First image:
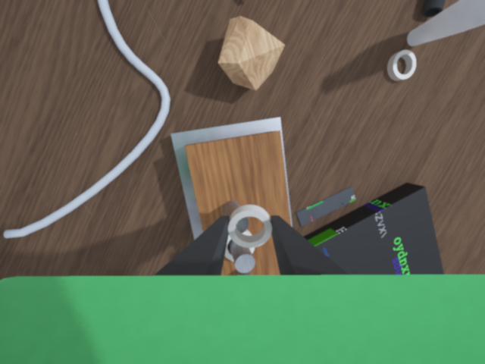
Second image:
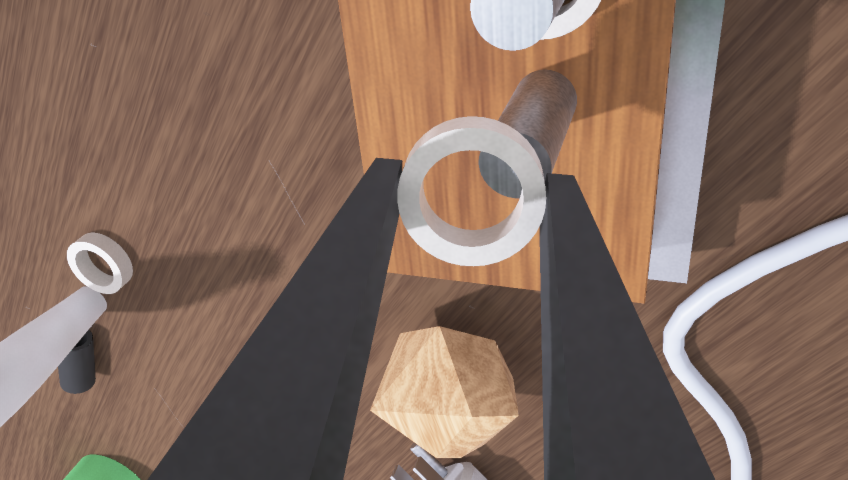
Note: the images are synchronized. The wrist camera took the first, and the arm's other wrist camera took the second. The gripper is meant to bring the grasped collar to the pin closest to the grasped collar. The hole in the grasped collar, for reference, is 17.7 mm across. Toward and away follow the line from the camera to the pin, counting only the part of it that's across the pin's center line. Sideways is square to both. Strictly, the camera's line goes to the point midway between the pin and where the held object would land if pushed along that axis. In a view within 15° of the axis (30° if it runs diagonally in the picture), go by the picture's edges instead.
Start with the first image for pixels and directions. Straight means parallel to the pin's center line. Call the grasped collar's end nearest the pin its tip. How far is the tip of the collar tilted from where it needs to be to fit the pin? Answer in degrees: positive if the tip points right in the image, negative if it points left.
+15.0°
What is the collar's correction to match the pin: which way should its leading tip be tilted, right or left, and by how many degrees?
Left, 15.0 degrees
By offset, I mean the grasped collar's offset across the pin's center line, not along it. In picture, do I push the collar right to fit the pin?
No
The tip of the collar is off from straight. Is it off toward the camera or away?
toward
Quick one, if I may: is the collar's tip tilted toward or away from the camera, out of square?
Toward
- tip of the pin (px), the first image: (238, 224)
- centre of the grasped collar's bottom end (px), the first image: (249, 223)
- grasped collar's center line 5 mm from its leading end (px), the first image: (250, 227)
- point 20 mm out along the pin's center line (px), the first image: (244, 238)
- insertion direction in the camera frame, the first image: [-0.20, -0.20, 0.96]
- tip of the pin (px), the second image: (514, 166)
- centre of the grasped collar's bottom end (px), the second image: (472, 184)
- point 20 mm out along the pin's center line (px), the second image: (487, 223)
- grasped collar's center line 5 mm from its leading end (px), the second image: (471, 195)
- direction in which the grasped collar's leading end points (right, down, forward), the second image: [0.09, -0.43, 0.90]
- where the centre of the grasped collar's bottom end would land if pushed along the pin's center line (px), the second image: (480, 170)
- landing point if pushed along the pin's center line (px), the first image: (248, 219)
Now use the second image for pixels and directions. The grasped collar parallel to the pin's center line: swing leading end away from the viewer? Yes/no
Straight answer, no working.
no
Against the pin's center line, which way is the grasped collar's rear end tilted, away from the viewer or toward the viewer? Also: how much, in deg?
toward, 12.9°
